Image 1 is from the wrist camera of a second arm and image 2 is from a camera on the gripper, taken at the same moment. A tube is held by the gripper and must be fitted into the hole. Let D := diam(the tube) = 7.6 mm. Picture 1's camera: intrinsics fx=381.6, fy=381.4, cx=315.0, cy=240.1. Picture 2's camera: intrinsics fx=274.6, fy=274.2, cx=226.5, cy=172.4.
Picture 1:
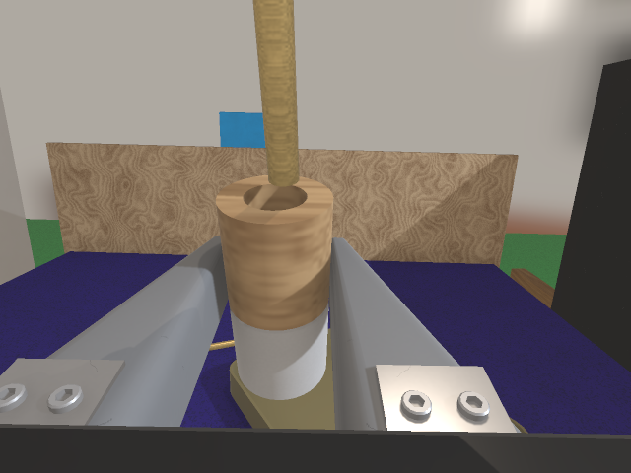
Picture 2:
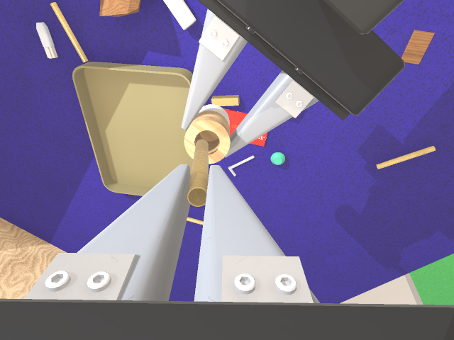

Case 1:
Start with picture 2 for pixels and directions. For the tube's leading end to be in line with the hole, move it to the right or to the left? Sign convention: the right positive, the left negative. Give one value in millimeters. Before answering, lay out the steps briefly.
Tip at [201, 145], hole at [207, 142]
Gap along the axis ≈ 3.6 mm
Pushed straight in, it lands at [202, 143]
Its miss has a component of 4.3 px to the left
Scale that way ≈ 1.62 px/mm
Offset = 4.3 / 1.62 = 2.7 mm
=> +2.7
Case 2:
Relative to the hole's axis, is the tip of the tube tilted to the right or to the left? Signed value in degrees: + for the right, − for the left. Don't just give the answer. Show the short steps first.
Tip at [201, 145]
50 mm back along its center line: [199, 172]
If it were straight, that would be at [192, 178]
The difference has a component of 5.6 px to the right
At about 2.28 px/mm, that's 5.6 / 2.28 = 2.5 mm
Its rear end leans asin(2.5 / 50) = 3° that way, so its tip points to the left
=> -3
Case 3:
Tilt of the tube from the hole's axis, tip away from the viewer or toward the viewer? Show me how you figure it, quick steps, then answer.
Tip at [201, 145]
50 mm back along its center line: [199, 172]
If it were straight, that would be at [192, 178]
The difference has a component of 7.9 px toward the viewer
At about 2.06 px/mm, that's 7.9 / 2.06 = 3.8 mm
Its rear end leans asin(3.8 / 50) = 4° that way, so its tip points away from the viewer
=> away
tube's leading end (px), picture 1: [283, 179]
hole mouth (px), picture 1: [275, 196]
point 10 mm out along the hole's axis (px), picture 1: [273, 156]
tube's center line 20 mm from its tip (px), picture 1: [278, 95]
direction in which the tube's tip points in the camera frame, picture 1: [0.00, 0.81, 0.59]
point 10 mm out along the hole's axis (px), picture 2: [206, 147]
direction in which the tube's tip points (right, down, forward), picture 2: [-0.07, -0.33, 0.94]
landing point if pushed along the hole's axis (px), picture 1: [284, 192]
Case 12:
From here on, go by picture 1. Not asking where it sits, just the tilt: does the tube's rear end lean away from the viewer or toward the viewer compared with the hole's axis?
toward
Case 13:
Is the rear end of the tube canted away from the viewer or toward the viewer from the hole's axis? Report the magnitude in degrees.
toward, 5°
